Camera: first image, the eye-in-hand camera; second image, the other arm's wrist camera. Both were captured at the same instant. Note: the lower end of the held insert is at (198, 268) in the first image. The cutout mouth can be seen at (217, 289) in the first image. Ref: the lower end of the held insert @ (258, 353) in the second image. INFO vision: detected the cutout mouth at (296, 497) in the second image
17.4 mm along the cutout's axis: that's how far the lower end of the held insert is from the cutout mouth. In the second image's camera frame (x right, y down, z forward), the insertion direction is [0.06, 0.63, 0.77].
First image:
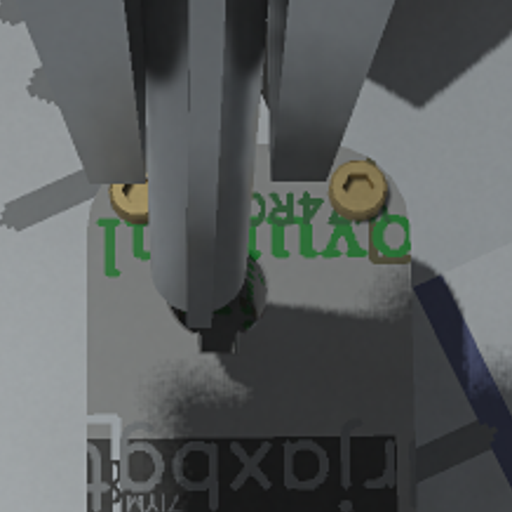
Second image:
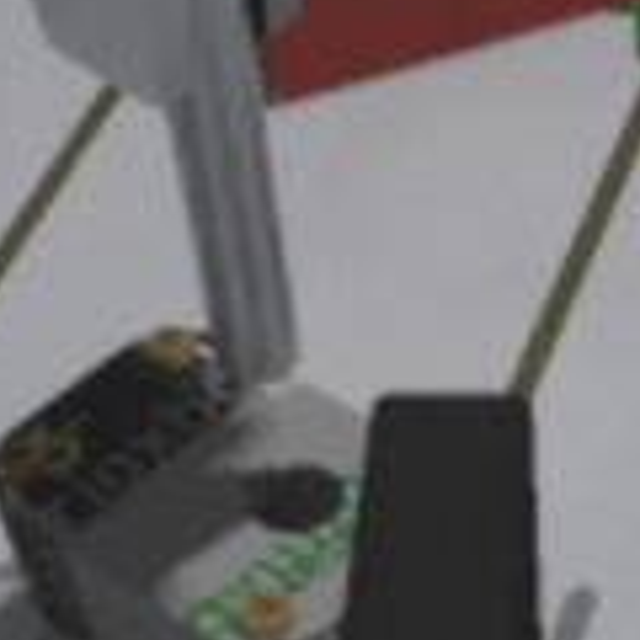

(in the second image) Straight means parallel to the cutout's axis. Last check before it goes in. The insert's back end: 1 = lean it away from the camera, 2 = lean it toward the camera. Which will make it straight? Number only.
1
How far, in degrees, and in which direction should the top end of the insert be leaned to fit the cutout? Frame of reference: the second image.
2° to the left
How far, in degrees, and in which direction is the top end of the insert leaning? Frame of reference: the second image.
2° to the right
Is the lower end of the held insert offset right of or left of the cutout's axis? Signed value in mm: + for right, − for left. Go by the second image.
-0.5
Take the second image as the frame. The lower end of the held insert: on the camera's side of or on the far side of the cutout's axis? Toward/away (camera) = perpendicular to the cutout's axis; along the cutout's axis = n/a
Far side
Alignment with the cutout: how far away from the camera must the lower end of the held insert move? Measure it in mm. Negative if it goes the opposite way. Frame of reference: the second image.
-3.9
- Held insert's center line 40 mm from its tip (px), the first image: (203, 45)
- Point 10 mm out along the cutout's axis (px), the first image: (218, 258)
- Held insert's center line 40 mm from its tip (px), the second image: (201, 39)
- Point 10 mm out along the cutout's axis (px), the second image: (280, 429)
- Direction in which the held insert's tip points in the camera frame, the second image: [0.00, 0.57, 0.82]
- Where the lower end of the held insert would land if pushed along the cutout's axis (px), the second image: (287, 474)
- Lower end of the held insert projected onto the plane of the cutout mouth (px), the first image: (199, 322)
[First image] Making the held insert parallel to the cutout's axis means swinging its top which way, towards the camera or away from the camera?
Towards
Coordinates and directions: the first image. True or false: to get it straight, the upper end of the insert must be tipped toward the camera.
True
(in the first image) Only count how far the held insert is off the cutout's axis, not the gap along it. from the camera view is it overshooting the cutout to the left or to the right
to the left
